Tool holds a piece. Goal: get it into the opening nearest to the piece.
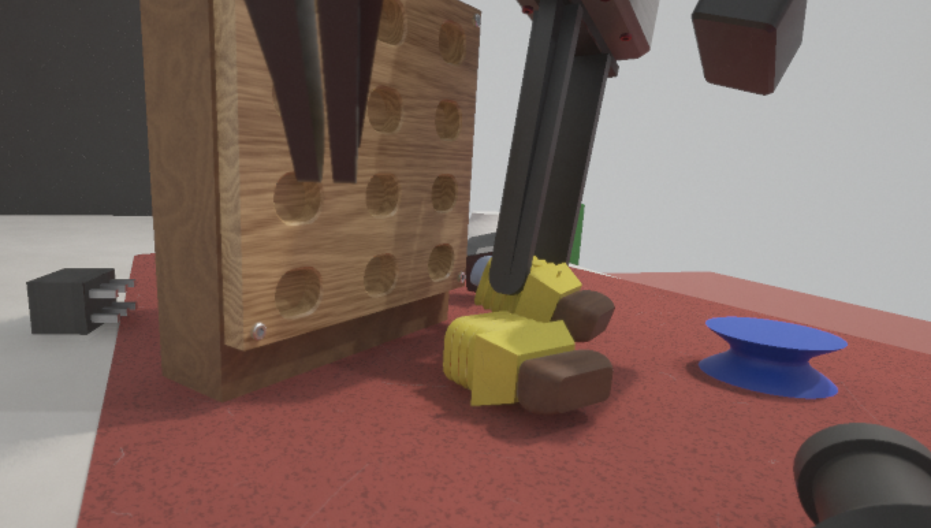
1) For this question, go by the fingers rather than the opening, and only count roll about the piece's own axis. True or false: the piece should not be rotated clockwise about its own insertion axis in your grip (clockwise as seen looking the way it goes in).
False
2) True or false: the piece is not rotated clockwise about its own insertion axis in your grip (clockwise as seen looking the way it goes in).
True
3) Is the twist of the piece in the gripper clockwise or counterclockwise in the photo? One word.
counterclockwise
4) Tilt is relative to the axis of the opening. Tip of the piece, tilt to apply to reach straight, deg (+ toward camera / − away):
-4°
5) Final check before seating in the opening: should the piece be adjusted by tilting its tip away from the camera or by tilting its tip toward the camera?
It should be adjusted by tilting its tip 4° away from the camera.
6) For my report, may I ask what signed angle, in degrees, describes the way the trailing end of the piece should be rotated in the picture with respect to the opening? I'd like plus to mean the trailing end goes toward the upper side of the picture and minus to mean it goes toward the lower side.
+15°
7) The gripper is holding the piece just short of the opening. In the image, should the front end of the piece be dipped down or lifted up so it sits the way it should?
down
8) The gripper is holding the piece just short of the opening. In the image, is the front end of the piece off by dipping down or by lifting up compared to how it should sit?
up
